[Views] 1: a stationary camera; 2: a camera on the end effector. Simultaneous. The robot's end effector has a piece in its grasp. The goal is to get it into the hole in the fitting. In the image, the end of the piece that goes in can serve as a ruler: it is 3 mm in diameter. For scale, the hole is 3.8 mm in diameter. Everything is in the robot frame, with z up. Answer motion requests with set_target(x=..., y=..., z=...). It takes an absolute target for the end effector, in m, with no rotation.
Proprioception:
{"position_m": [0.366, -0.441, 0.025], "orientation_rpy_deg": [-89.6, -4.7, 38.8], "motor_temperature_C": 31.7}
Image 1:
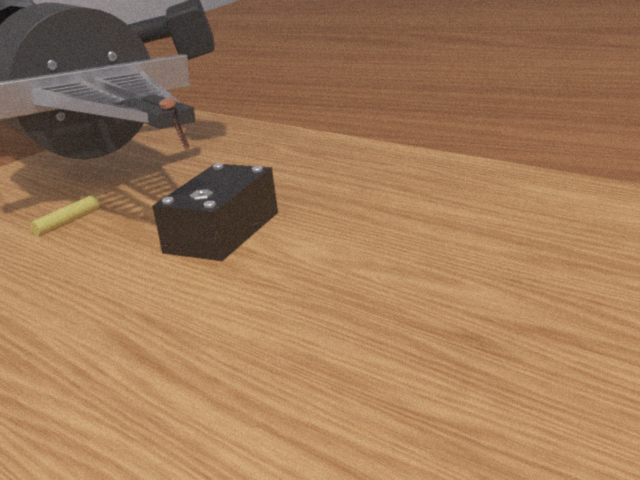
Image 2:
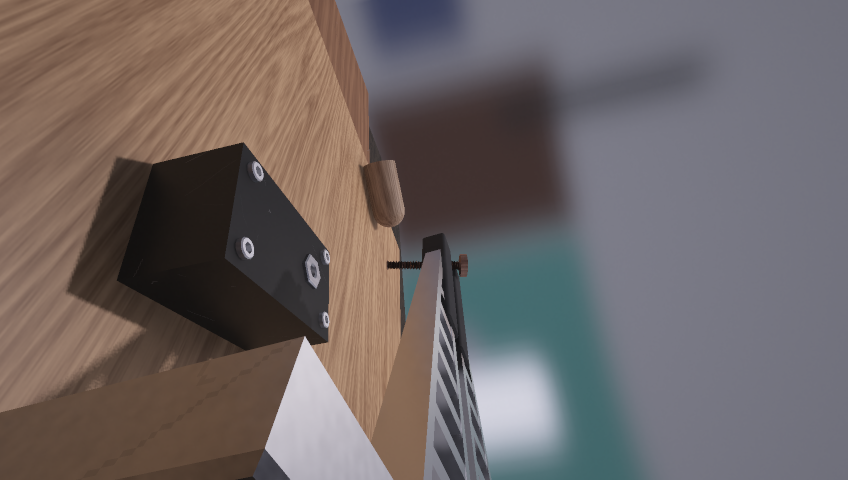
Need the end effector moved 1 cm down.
set_target(x=0.366, y=-0.441, z=0.015)
